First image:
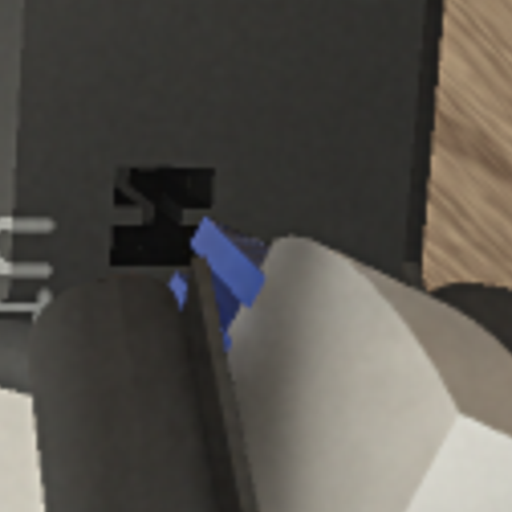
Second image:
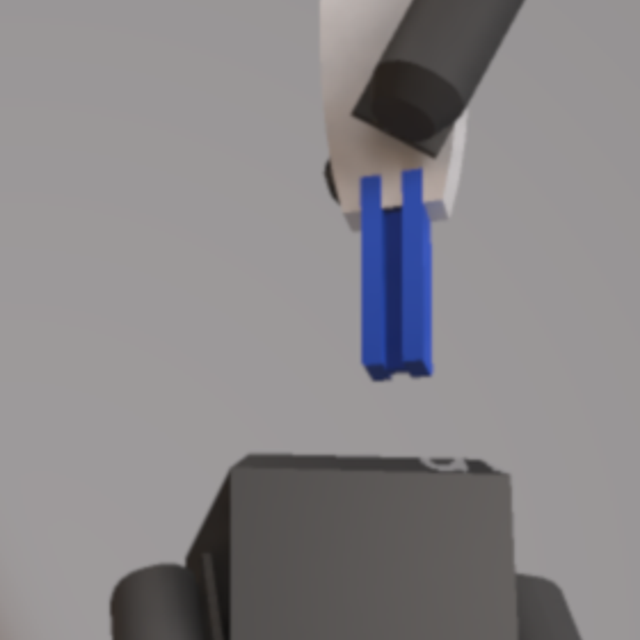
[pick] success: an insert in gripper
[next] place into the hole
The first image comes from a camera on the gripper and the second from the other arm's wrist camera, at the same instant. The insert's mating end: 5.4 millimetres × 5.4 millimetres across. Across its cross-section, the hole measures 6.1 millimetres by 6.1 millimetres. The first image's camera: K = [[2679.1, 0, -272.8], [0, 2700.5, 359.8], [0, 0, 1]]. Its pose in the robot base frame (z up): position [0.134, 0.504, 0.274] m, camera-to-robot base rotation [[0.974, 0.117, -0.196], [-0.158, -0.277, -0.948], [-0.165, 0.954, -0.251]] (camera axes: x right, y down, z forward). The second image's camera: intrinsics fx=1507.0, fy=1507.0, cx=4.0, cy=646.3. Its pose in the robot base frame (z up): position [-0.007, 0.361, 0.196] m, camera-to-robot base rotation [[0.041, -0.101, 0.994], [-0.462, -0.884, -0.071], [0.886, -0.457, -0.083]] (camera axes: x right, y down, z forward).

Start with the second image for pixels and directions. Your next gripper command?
Swing the insert's rear end 4 degrees away from the camera, pivoting on its tip. Twist it 24 degrees counterclockwise, as seen from its rear end. Shift the insert 1.1 mm left and 1.2 mm towards the camera. Then guide it straight in.

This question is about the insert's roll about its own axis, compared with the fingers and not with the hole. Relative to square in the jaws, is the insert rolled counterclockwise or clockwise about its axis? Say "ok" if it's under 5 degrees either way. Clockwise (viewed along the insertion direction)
Clockwise
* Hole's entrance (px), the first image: (162, 217)
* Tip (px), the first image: (224, 277)
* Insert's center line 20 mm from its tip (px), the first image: (299, 360)
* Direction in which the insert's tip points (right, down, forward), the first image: [-0.01, -0.23, 0.97]
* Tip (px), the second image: (397, 371)
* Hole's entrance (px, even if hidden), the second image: (388, 491)
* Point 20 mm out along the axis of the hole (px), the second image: (382, 276)
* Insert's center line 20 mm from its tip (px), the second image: (395, 157)
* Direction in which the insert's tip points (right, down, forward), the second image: [-0.03, 0.99, -0.12]
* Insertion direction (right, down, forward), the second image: [-0.02, 0.98, -0.20]
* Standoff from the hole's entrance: 11.4 mm
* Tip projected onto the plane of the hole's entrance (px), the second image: (400, 494)
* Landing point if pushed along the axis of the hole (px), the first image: (175, 239)
